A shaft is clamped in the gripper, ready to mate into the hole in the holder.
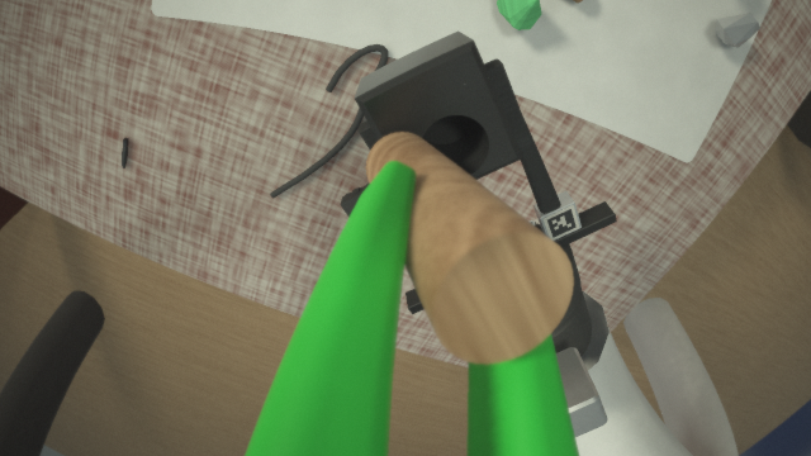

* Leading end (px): [400, 166]
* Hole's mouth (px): [455, 147]
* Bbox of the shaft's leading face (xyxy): [366, 132, 434, 199]
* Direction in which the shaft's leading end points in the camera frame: [-0.34, -0.41, 0.84]
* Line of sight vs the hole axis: 22°
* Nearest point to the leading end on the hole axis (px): [457, 153]
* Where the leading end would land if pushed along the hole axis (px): [400, 161]
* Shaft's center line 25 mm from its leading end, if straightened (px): [403, 206]

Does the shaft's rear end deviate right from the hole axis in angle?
Yes

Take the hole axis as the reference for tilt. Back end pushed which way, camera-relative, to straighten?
Away from the camera.

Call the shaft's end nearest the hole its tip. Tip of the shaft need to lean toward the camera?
Yes

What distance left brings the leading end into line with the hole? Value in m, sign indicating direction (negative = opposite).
-0.017

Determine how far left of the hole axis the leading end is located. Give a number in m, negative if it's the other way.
+0.017
